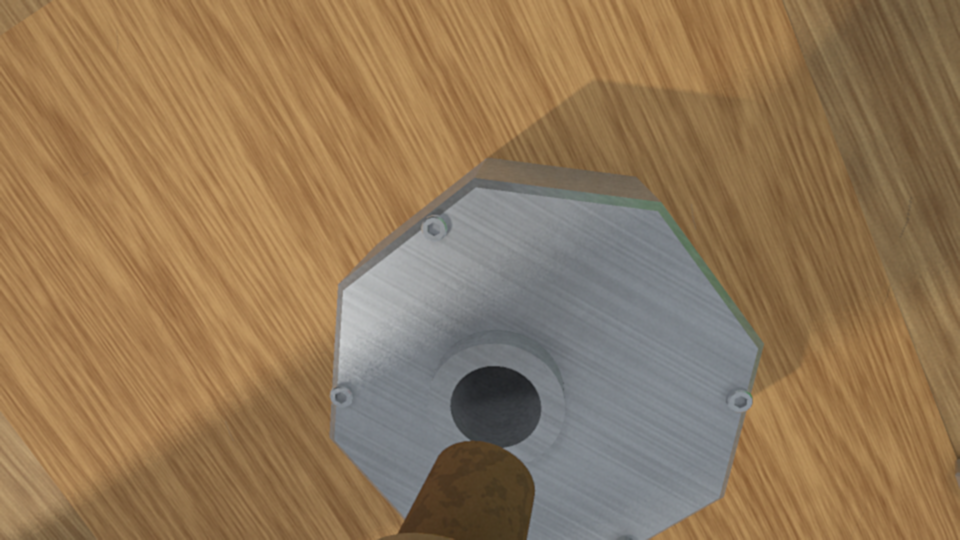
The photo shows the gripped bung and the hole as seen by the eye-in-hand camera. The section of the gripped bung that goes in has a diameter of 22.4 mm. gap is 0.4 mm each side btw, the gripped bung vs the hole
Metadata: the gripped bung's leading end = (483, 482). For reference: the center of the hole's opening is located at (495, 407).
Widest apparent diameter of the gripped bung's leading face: 105 px
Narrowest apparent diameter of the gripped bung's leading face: 75 px
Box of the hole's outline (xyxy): [450, 366, 541, 447]
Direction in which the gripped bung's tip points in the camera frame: [0.25, -0.43, 0.87]
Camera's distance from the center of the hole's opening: 17.0 cm
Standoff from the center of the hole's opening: 38.3 mm
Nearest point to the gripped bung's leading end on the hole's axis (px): (483, 501)
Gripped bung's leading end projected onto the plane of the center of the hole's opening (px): (495, 392)

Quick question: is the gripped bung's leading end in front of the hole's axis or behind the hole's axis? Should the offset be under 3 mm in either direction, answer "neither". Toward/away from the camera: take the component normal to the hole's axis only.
In front

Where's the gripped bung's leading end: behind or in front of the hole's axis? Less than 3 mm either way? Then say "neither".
In front

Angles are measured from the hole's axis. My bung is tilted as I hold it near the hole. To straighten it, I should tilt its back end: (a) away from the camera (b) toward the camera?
b

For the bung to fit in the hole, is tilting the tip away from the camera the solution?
Yes

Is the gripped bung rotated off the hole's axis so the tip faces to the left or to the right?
Right
